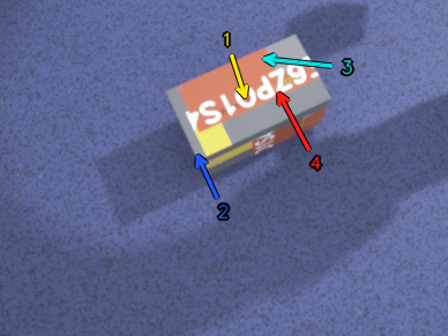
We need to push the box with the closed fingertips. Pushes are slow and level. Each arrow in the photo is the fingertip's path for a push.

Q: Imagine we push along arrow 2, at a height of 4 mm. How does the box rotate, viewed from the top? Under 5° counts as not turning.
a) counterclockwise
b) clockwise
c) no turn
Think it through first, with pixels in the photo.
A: The push goes from [217, 197] to [197, 156].
In the photo, it goes mostly up.
The center of mass is at [249, 109]. Projected to the push's height, it's at [249, 119].
The push's line passes left of the center of mass.
Pushing up, left of the center of mass, turns it clockwise.
Answer: b
